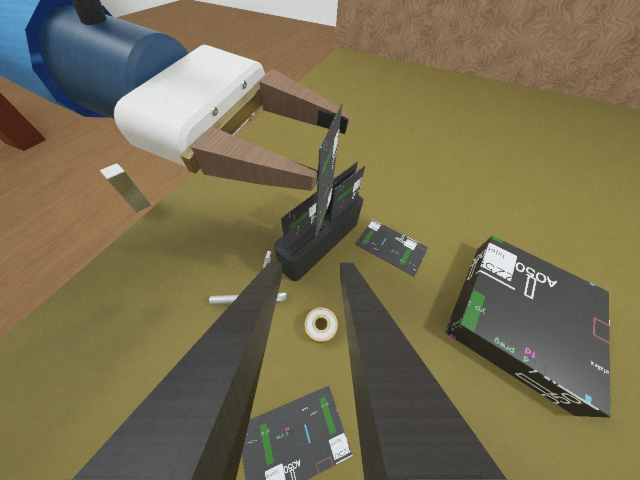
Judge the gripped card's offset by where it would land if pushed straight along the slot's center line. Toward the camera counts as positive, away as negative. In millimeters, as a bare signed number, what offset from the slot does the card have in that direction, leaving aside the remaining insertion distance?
13.3
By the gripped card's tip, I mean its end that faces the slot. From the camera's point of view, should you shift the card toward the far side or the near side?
The far side
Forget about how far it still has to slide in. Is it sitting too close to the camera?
Yes
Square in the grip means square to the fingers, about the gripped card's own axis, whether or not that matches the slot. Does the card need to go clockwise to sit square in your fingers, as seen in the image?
Yes
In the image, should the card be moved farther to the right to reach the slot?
No
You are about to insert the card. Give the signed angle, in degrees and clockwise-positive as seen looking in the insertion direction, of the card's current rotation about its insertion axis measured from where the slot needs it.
-25.9°
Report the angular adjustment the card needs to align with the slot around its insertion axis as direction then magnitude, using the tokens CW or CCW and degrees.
CW 25.9
